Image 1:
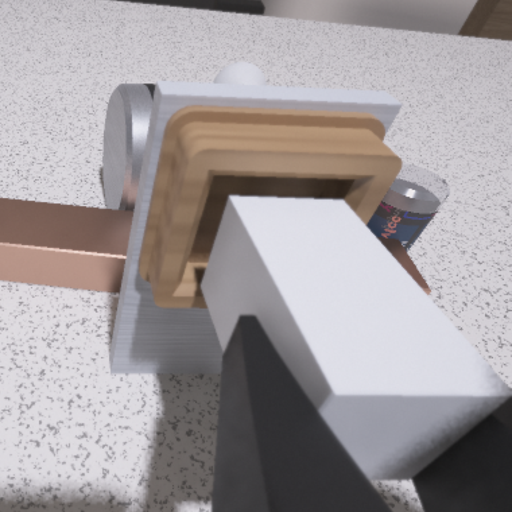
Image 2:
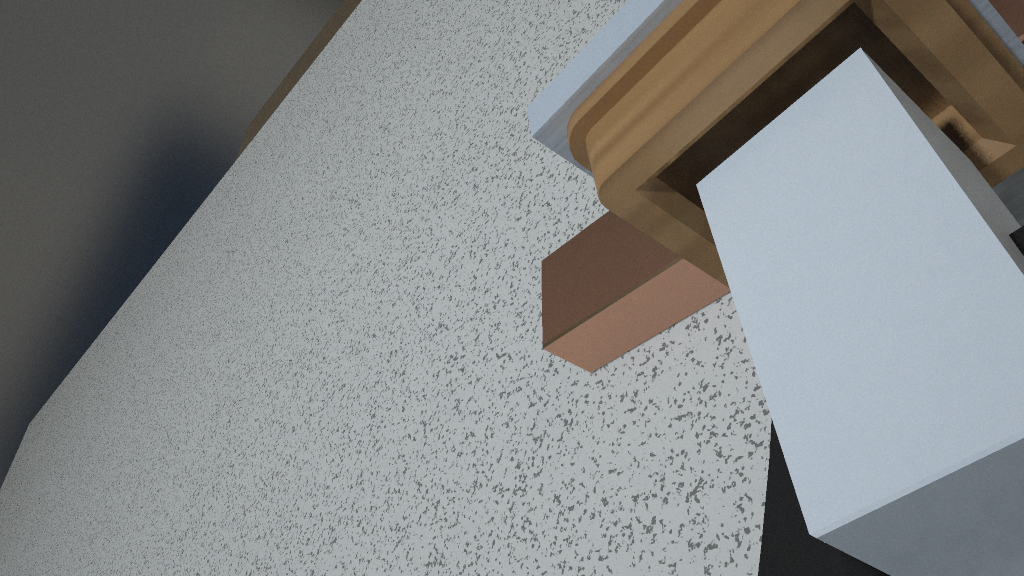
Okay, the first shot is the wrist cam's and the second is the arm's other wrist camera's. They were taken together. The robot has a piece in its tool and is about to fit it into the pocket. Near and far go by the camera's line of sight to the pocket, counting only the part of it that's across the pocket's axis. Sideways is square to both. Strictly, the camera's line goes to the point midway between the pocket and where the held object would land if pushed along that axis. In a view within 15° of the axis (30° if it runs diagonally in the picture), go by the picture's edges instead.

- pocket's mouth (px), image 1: (262, 242)
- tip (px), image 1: (265, 245)
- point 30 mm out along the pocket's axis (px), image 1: (324, 363)
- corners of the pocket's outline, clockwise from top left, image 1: (216, 180), (360, 185), (299, 291), (182, 289)
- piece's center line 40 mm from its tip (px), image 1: (363, 418)
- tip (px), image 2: (831, 170)
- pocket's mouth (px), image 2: (825, 168)
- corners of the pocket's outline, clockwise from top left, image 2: (659, 187), (861, 11), (991, 148), (797, 284)
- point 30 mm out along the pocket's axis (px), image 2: (946, 376)
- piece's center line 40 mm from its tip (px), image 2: (997, 479)
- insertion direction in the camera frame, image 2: [-0.08, -0.71, 0.70]
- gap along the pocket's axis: 1 mm
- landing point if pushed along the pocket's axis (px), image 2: (828, 166)
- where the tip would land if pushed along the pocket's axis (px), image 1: (264, 243)
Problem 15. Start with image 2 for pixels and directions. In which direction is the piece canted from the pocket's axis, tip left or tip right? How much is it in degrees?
right, 1°
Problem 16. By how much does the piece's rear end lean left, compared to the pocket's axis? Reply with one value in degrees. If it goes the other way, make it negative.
1
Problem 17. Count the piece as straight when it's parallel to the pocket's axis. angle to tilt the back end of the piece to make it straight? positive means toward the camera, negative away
-3°
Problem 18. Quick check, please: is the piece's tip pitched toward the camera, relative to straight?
No
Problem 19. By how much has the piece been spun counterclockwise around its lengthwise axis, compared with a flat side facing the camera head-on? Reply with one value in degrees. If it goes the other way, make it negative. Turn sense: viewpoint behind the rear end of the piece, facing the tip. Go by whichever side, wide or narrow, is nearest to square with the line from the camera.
15
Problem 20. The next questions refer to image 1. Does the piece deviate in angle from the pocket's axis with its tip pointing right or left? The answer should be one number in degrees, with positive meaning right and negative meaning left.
-1
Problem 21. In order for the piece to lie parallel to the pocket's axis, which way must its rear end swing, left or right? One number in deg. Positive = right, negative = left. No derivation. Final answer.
-1
